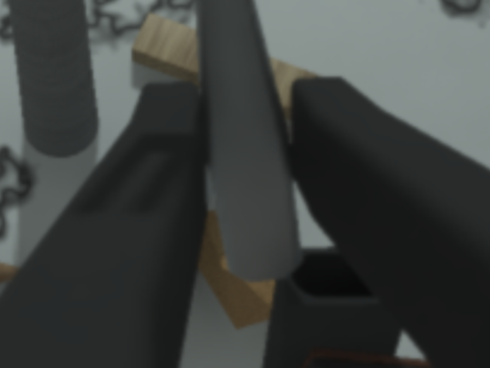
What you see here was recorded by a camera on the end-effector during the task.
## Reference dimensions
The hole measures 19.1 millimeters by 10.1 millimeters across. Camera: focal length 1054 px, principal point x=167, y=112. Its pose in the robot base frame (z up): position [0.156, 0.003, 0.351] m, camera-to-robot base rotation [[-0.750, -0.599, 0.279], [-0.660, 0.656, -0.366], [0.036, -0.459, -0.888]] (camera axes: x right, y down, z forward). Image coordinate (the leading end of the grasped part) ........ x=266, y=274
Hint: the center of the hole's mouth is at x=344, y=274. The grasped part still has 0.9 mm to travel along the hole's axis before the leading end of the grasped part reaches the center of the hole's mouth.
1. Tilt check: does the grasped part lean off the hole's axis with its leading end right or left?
Right

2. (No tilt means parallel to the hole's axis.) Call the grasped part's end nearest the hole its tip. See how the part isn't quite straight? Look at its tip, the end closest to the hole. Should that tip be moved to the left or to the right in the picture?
Left

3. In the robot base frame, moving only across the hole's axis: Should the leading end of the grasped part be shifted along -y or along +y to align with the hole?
-y

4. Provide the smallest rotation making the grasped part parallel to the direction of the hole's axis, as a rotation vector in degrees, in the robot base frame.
[9, -5, -4]

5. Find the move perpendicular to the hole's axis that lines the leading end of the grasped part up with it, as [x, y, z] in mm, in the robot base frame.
[-10.1, -10.0, -0.2]

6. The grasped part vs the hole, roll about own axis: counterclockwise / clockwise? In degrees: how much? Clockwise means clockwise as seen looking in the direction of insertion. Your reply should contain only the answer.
0 deg

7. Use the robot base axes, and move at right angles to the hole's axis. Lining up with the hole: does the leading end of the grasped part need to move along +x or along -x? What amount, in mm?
-x, 10.1 mm

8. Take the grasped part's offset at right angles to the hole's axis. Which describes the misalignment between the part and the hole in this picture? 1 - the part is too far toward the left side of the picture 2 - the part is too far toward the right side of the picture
1

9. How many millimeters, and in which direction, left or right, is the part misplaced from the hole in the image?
13.5 mm, left

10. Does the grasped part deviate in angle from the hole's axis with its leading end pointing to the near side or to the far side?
Far side

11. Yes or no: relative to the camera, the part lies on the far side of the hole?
No

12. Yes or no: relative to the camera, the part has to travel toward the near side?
No
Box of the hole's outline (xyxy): [291, 252, 397, 297]
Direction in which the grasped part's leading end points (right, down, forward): [0.16, 0.68, 0.72]
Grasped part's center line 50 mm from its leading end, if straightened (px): x=297, y=59
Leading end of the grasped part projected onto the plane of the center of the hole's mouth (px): x=266, y=277
